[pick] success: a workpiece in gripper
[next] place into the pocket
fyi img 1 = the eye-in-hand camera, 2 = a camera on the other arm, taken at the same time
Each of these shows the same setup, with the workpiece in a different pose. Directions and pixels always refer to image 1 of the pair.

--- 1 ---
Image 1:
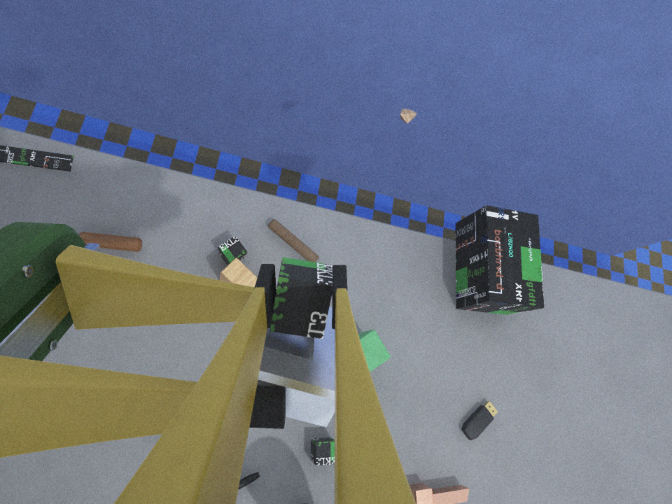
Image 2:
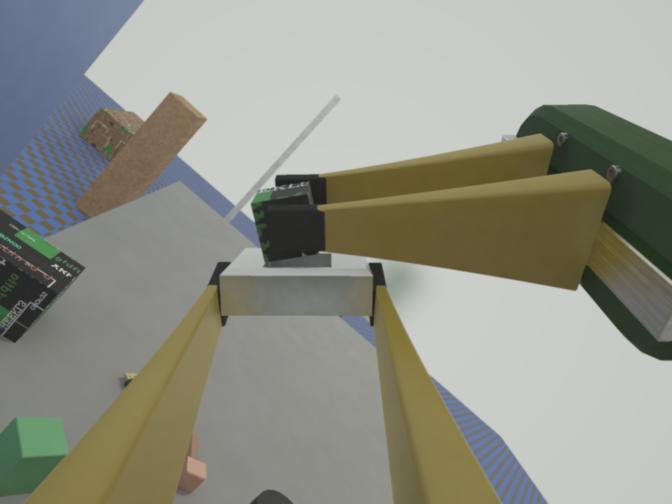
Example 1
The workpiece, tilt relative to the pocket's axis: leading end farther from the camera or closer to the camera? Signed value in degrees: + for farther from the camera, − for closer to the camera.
-8

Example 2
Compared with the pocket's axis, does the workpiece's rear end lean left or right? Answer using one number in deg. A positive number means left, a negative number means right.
11

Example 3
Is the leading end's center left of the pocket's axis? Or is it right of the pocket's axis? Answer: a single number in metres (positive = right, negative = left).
0.003

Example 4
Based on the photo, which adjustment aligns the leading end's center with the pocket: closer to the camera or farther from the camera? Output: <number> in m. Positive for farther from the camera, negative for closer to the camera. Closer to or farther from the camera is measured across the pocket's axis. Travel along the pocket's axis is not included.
-0.003

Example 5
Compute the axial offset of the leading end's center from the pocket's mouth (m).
0.003

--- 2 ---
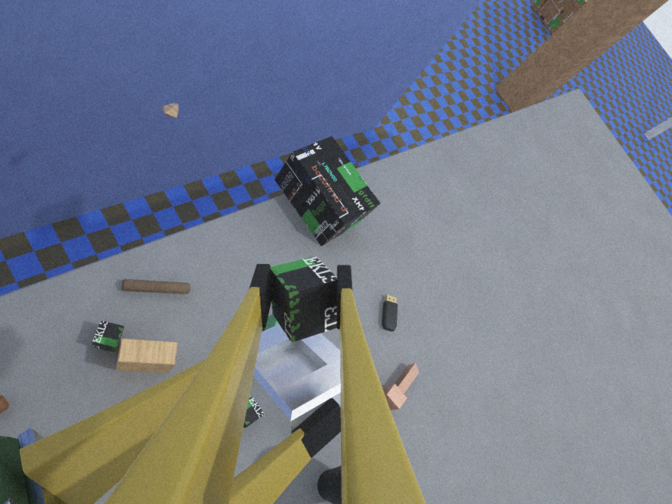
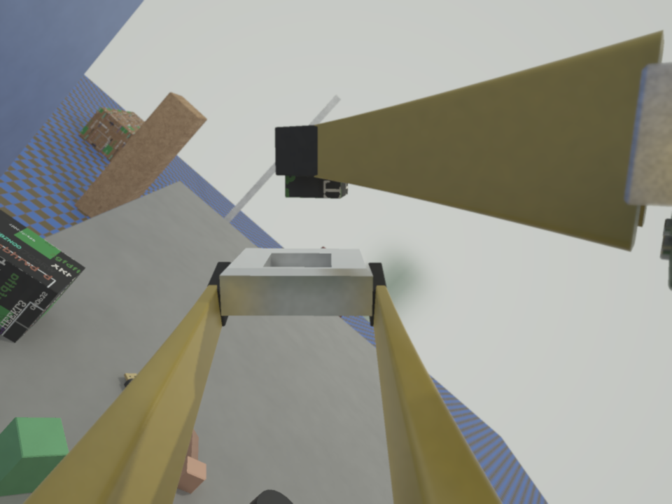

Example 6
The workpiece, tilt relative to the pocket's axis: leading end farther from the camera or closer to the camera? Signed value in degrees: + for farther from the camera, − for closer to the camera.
0

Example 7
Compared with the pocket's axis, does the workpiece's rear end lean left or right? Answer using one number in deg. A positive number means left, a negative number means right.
0

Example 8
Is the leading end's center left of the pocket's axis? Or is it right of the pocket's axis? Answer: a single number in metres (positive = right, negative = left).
0.007

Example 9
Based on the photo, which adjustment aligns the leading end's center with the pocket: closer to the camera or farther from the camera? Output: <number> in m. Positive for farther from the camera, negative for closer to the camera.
0.003

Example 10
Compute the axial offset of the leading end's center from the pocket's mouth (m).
0.023

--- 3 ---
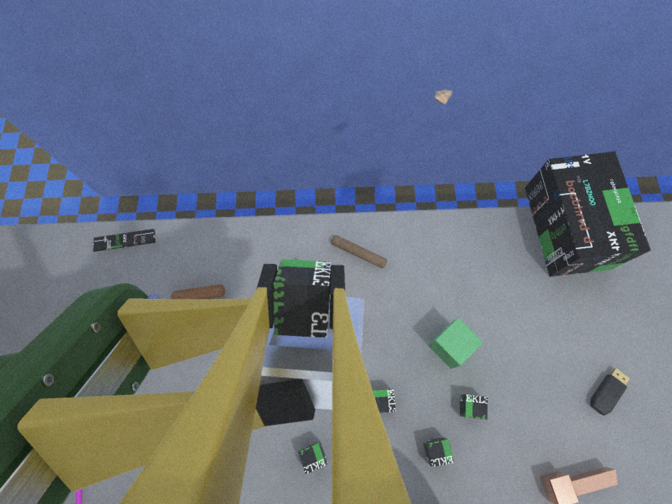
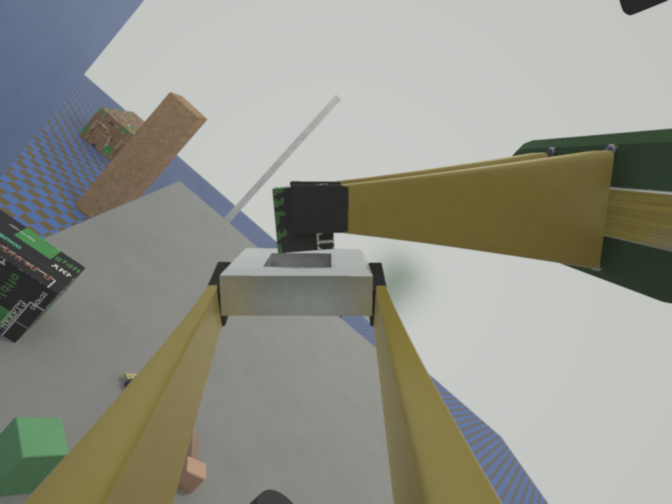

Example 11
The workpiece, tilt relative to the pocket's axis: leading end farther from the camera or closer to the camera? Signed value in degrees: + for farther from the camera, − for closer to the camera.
-4

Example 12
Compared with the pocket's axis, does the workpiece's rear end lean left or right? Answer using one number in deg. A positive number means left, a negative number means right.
-2

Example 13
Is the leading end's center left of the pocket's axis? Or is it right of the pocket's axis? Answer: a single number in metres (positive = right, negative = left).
0.000

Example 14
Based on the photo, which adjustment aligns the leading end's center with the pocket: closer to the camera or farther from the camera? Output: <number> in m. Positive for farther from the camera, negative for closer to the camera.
0.002

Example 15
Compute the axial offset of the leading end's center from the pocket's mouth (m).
0.005

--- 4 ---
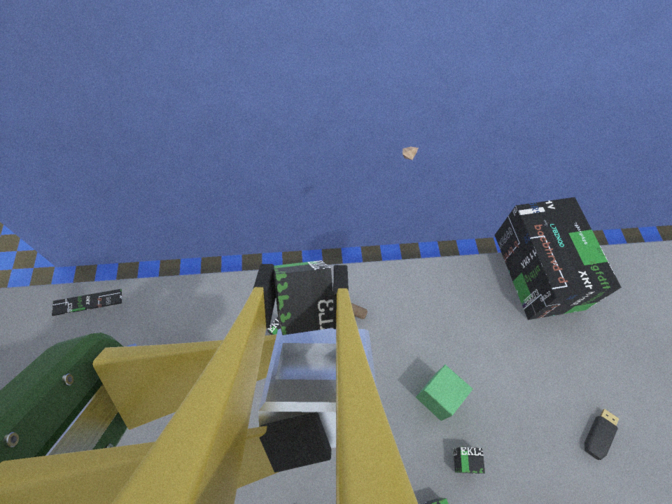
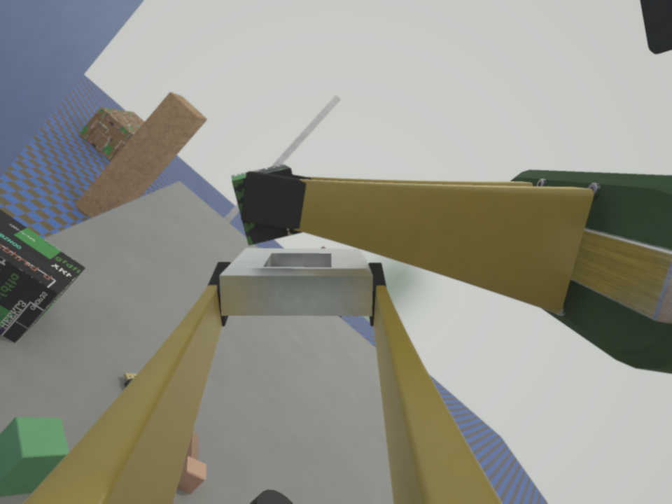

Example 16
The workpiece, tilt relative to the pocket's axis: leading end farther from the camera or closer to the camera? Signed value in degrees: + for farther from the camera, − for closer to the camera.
-12

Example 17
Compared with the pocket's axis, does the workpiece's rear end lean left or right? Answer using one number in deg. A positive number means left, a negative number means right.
5

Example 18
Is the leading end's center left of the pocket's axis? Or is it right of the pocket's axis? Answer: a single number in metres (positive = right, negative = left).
-0.002

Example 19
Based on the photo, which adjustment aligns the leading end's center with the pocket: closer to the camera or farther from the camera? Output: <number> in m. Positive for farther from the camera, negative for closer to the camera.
-0.009

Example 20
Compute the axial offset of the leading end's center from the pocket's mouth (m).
0.010
